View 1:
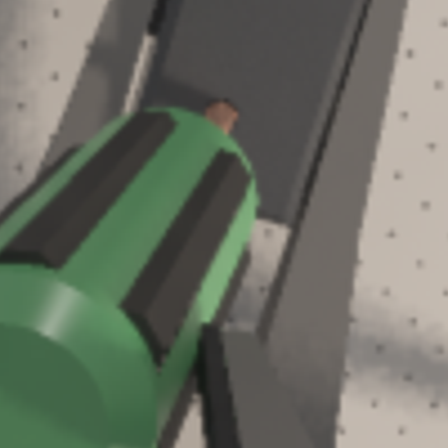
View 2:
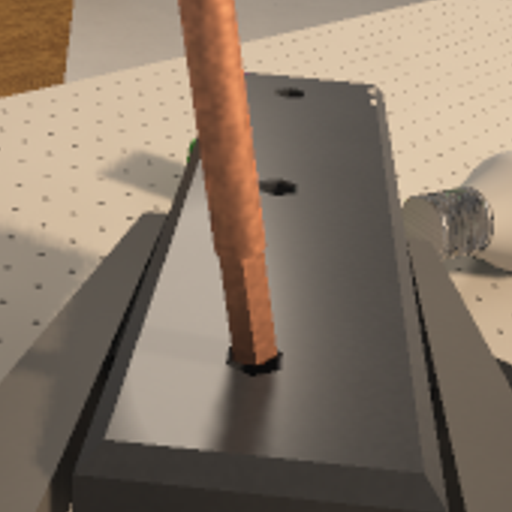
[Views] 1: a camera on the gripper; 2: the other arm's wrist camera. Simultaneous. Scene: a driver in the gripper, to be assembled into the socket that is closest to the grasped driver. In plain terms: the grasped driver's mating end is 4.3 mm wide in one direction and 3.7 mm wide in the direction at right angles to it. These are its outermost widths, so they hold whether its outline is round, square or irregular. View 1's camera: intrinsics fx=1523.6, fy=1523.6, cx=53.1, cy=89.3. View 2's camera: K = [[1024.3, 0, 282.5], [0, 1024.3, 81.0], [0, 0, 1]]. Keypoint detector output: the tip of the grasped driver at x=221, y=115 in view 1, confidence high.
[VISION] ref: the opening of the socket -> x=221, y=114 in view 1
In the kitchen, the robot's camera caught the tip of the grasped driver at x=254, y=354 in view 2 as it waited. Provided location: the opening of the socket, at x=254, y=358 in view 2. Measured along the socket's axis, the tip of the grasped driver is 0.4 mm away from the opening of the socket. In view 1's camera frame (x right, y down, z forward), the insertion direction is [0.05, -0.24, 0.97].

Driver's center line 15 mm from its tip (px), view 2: x=232, y=192
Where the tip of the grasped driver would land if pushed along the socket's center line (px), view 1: x=221, y=114
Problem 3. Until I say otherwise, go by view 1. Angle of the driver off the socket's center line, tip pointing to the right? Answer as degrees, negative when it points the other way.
+11
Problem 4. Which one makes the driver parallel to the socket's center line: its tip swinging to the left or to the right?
Left
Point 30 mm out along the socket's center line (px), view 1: x=235, y=173
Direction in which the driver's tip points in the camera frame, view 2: [0.11, 0.95, 0.29]
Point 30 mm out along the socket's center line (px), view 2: x=286, y=18
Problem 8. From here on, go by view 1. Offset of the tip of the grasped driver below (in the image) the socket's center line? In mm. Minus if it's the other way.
0
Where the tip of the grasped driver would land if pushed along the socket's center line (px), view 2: x=254, y=358
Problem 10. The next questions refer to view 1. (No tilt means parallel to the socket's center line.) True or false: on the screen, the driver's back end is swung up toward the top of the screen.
True
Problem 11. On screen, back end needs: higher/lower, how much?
Lower, 3°
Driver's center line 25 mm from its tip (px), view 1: x=195, y=152
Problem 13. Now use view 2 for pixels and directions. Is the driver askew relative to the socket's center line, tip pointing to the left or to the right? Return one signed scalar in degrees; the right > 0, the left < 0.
+12
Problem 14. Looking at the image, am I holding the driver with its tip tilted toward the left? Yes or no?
No
